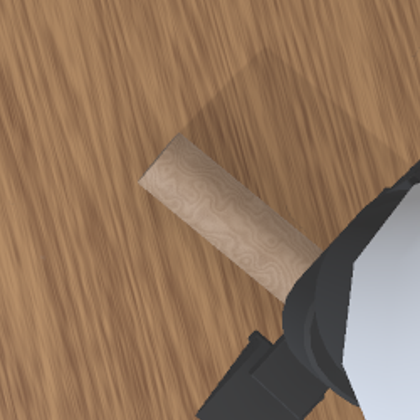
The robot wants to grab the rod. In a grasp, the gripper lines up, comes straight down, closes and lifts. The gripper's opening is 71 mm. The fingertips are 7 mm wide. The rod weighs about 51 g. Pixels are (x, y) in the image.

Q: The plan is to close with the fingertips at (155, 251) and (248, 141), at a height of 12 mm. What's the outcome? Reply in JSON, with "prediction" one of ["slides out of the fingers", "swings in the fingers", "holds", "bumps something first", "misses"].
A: {"prediction": "holds"}
